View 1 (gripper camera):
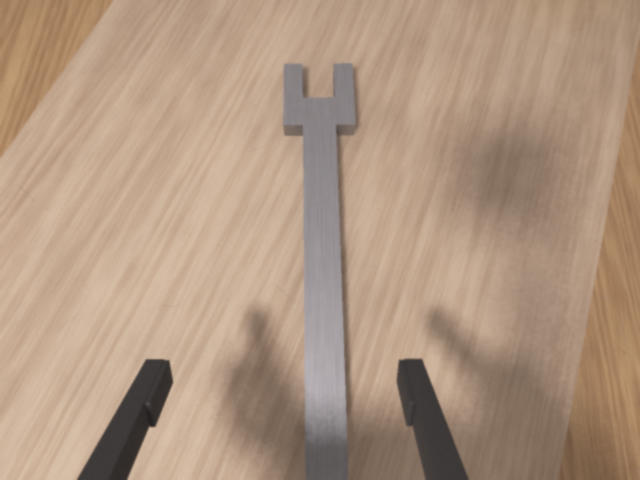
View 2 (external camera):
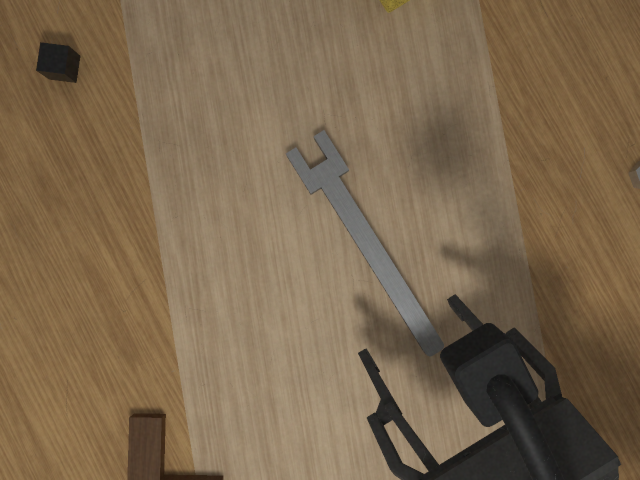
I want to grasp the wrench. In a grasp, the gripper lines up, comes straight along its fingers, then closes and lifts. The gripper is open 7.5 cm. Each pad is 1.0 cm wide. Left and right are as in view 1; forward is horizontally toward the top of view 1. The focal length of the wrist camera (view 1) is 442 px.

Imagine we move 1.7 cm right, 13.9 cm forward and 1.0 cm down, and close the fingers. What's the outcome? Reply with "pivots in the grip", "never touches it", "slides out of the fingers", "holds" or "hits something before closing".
never touches it

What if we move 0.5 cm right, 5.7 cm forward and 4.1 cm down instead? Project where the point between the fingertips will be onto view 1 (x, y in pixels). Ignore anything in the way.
[305, 246]

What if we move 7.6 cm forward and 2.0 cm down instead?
[292, 189]

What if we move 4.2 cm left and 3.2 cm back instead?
[144, 479]

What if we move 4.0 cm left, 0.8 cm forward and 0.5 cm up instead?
[162, 342]

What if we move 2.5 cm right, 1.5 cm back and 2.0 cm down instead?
[354, 416]

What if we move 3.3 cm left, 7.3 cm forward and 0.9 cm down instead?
[209, 183]

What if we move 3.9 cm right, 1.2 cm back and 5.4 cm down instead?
[381, 406]
